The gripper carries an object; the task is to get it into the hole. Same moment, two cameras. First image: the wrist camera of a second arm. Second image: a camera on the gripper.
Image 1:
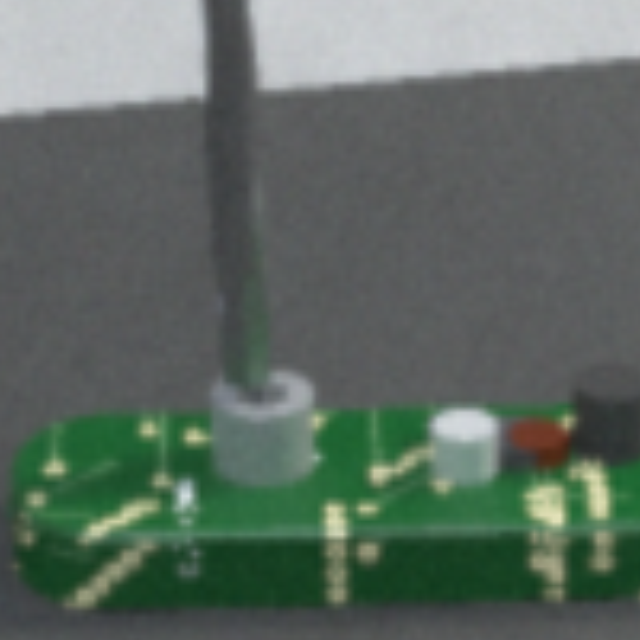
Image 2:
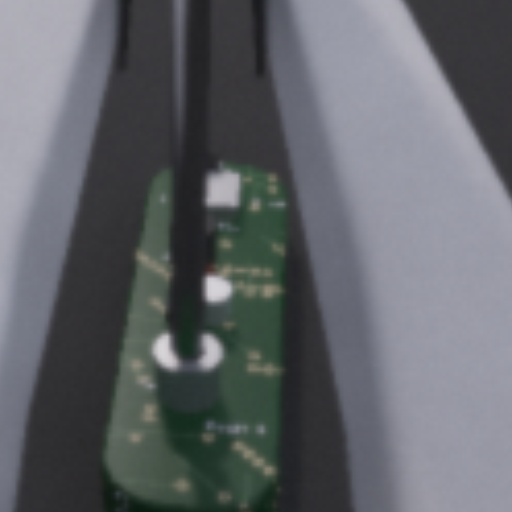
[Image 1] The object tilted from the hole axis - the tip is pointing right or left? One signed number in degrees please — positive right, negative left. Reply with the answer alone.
1
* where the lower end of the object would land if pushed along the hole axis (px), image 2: [187, 357]
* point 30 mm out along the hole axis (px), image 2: [191, 142]
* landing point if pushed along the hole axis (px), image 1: [247, 393]
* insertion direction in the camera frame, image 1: [-0.02, 0.81, 0.58]
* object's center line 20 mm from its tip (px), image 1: [233, 146]
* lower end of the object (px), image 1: [246, 379]
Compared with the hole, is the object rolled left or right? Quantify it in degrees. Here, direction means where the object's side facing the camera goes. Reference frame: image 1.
Hard to tell from this view: probably between 7 degrees left and 22 degrees right. A closer look or another angle would help.
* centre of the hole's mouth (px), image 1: [262, 393]
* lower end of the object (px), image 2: [187, 348]
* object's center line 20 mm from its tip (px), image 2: [189, 213]
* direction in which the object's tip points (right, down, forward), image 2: [0.03, 0.91, 0.41]
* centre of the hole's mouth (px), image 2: [188, 350]
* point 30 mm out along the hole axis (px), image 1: [253, 38]
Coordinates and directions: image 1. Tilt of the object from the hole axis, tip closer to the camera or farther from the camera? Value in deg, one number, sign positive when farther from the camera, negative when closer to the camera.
0
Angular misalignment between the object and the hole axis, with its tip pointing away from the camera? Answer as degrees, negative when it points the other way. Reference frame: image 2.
1
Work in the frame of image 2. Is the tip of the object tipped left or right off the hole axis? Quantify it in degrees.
0 degrees
